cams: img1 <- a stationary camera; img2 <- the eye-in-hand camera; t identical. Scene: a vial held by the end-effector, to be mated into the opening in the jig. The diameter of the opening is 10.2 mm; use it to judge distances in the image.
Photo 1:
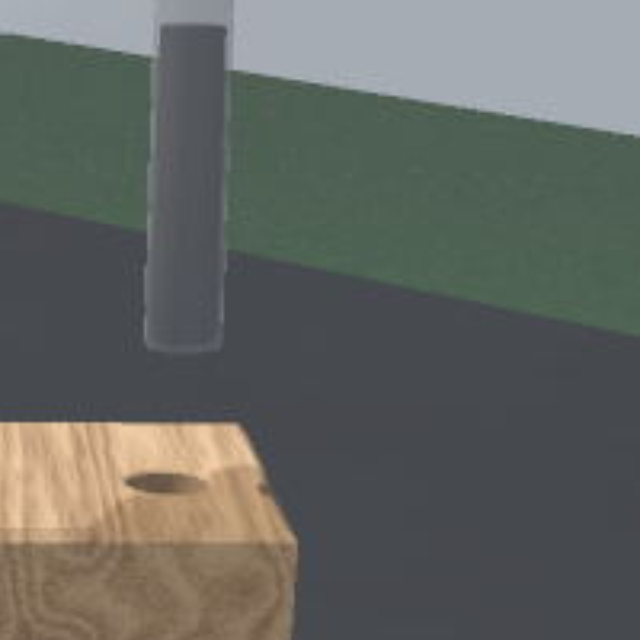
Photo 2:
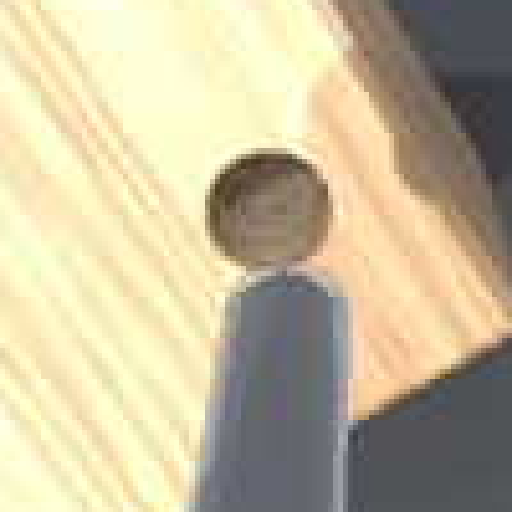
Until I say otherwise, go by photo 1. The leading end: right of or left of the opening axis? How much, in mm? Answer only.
0.6 mm right

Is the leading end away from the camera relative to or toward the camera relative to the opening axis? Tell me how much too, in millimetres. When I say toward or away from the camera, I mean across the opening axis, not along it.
2.2 mm toward

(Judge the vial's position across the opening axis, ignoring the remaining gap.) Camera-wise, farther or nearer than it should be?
Nearer

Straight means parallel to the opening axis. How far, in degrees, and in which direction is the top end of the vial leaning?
2° to the left

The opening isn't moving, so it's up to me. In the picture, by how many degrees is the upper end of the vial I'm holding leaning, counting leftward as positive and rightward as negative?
2°

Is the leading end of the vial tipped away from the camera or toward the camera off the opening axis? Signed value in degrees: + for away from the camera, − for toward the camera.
-1
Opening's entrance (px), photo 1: [168, 481]
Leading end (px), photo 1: [183, 346]
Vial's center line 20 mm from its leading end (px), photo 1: [188, 177]
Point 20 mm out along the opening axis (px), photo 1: [180, 315]
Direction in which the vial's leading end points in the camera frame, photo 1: [-0.03, 1.00, 0.00]
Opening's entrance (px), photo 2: [269, 213]
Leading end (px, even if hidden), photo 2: [288, 314]
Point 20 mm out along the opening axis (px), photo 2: [267, 309]
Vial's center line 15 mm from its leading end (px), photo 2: [278, 401]
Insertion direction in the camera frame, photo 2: [0.05, -0.50, 0.86]
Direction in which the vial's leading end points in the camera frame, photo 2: [0.10, -0.50, 0.86]
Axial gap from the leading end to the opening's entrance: 16.8 mm
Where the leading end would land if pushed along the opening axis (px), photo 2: [288, 234]
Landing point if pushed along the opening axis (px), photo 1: [173, 487]
